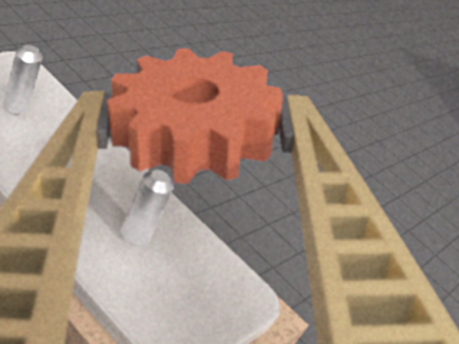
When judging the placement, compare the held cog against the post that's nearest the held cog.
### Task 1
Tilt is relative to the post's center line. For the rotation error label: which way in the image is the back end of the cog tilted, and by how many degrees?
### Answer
Left, 19°
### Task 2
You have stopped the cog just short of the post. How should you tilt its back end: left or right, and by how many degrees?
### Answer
Right, 19°
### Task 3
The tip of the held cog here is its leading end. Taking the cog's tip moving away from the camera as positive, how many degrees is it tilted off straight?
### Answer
6°
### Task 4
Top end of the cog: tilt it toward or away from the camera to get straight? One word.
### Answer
away
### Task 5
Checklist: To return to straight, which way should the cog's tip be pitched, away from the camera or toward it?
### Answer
The tip should be pitched 6° toward the camera.
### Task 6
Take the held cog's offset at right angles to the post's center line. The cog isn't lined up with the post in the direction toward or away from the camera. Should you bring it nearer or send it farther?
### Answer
Farther
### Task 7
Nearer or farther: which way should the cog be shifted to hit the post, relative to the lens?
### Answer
Farther
